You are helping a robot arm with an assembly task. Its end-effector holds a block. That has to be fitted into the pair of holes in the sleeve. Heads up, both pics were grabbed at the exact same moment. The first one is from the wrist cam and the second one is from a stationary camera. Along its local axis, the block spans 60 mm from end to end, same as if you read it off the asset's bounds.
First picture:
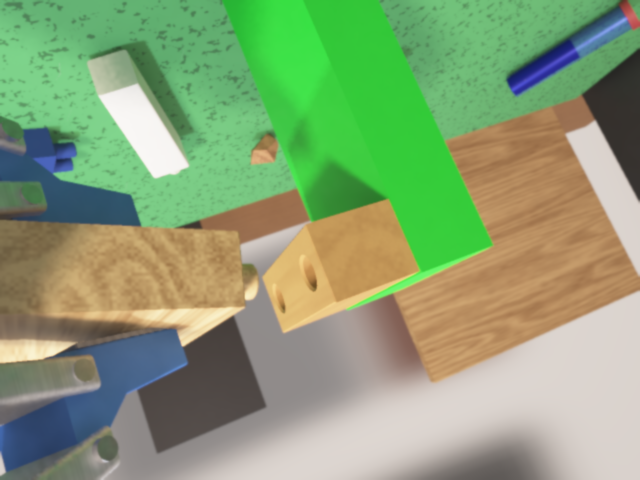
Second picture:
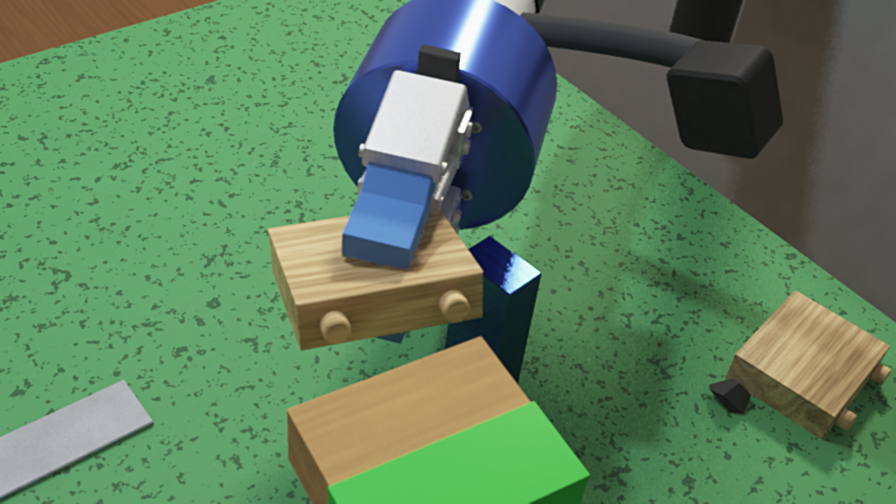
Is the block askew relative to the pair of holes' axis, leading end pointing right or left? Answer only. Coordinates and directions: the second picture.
Left

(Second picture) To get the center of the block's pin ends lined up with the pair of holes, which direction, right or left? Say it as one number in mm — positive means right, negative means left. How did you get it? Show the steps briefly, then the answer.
Leading end at [398, 322], pair of holes at [385, 395]
Gap along the axis ≈ 24.8 mm
Pushed straight in, it lands at [436, 377]
Its miss has a component of 52.9 px right
Scale that way ≈ 3.35 px/mm
Offset = 52.9 / 3.35 = 15.8 mm
So: -15.8

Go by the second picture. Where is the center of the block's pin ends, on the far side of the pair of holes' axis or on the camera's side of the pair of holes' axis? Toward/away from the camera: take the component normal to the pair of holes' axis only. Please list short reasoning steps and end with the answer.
The second picture: leading end at [398, 322], pair of holes at [385, 395]
The first picture: leading end at [226, 300], pair of holes at [291, 287]
Let g be the gap along the axis, d the offset away from the second picture's camera, and s the offset to the right in the second picture
s ≈ 15.8 mm
In the second picture it looks 17.2 mm out along the axis: 0.85 g - 0.53 d + 0.02 s = 17.2
In the first picture it looks -2.7 mm across the axis (down is positive): -0.96 d + 0.29 s = -2.7
Solving: g = 24.6 mm, d = 7.6 mm
So: Far side

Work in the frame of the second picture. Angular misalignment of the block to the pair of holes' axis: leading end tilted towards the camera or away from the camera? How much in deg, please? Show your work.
Leading end at [398, 322]
30 mm back along its center line: [375, 276]
If it were straight, that would be at [356, 262]
The difference has a component of 18.0 px away from the camera
At about 1.84 px/mm, that's 18.0 / 1.84 = 9.8 mm
Its tail end leans asin(9.8 / 30) = 19° that way, so its leading end points towards the camera
So: 19° towards
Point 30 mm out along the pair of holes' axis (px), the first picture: [204, 318]
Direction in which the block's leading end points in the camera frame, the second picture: [0.31, 0.47, -0.83]
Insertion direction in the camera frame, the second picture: [0.50, 0.64, -0.59]
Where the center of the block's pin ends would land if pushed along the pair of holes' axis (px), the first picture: [305, 273]

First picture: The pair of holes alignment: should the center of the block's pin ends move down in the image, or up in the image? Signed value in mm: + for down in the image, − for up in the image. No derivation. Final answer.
2.9

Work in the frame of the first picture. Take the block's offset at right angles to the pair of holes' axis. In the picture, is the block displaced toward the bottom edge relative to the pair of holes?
No
